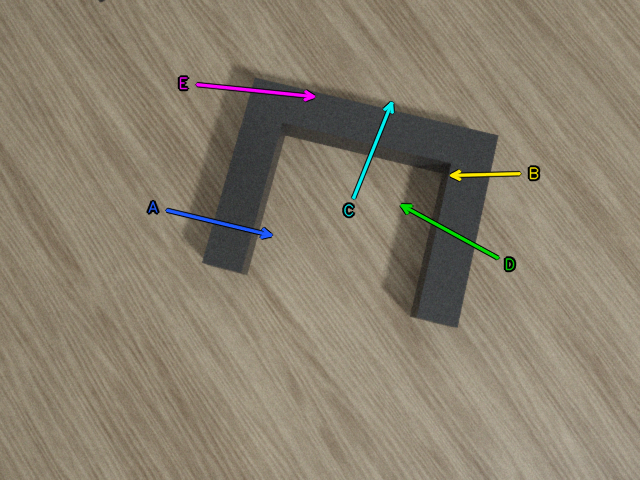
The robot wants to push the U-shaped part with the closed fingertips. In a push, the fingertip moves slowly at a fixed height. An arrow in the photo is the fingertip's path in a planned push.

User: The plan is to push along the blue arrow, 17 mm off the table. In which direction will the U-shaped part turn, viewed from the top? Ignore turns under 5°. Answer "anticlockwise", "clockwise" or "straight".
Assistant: anticlockwise
